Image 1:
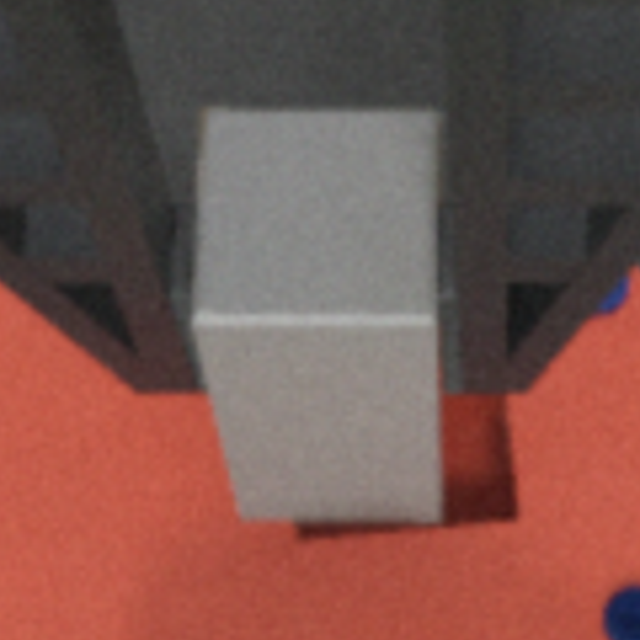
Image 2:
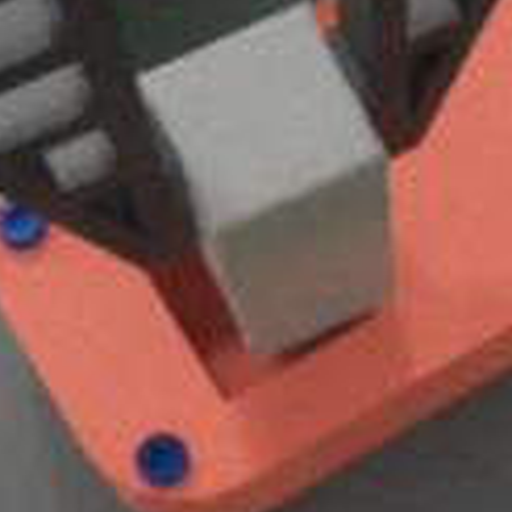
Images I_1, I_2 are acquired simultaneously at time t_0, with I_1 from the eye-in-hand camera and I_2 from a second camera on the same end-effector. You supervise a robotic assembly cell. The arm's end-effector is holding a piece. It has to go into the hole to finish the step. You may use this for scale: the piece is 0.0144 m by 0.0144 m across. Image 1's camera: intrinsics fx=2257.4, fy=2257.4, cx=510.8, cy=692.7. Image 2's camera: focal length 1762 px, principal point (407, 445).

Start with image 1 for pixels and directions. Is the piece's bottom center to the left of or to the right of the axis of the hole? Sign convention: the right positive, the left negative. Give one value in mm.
-4.1
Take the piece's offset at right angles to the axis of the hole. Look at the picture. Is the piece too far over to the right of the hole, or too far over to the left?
left
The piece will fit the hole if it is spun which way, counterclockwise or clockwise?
counterclockwise
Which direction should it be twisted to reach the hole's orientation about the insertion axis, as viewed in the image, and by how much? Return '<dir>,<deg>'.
counterclockwise,6
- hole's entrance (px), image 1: (399, 427)
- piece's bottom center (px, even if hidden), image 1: (342, 431)
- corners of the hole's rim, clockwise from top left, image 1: (280, 337), (499, 317), (520, 520), (295, 541)
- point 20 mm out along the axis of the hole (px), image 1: (383, 300)
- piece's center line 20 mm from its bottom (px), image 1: (328, 308)
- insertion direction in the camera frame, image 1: [0.00, 0.30, 0.95]
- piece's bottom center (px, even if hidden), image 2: (293, 264)
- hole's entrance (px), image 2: (256, 288)
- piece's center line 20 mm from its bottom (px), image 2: (275, 180)
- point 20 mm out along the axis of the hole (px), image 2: (240, 208)
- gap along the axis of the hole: 0.4 mm
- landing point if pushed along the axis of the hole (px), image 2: (293, 266)
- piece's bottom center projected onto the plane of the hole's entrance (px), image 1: (343, 433)
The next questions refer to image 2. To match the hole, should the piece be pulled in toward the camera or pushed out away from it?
Pulled in
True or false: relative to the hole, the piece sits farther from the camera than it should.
True
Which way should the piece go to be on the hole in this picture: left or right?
left
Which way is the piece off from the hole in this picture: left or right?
right
